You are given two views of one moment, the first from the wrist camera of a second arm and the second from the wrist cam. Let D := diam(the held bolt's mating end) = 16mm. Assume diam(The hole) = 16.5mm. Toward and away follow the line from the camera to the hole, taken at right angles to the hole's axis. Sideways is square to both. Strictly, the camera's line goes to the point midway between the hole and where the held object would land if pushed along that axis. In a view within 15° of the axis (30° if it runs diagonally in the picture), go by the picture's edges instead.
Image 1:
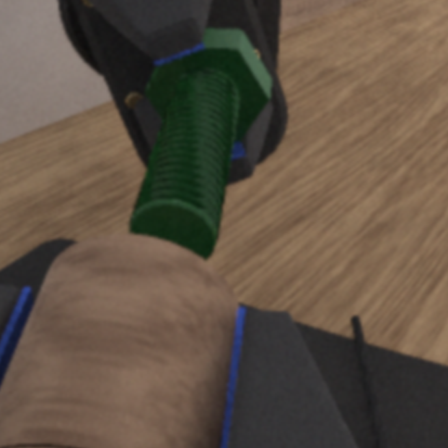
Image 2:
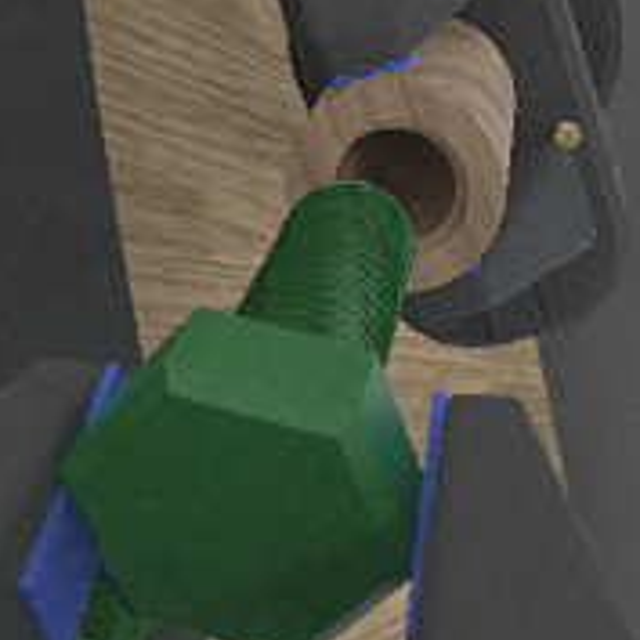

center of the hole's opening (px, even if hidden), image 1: (140, 310)
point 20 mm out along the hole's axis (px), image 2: (374, 245)
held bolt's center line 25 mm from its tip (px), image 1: (191, 158)
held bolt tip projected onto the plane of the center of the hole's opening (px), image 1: (151, 321)
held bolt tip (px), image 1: (171, 238)
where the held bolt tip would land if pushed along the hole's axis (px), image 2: (373, 184)
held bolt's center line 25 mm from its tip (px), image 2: (314, 329)
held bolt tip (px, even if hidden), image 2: (350, 239)
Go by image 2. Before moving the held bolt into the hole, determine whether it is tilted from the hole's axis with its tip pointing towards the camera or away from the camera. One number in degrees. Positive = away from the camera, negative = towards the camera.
0
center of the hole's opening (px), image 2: (393, 190)
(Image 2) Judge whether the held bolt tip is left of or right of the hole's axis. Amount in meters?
0.003 m left
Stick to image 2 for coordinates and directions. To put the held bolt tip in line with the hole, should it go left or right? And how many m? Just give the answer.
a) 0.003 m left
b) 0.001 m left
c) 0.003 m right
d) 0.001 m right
c
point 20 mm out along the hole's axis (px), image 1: (162, 228)
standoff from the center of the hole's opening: 0.020 m
